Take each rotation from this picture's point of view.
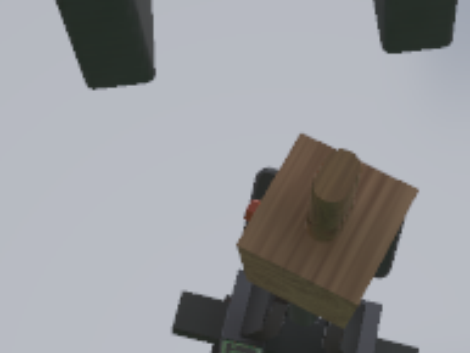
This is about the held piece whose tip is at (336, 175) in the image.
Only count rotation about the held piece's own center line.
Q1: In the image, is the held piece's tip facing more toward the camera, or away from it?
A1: Toward
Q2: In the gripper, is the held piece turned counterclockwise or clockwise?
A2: Clockwise
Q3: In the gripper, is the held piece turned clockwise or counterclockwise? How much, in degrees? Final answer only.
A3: 15.0 degrees clockwise
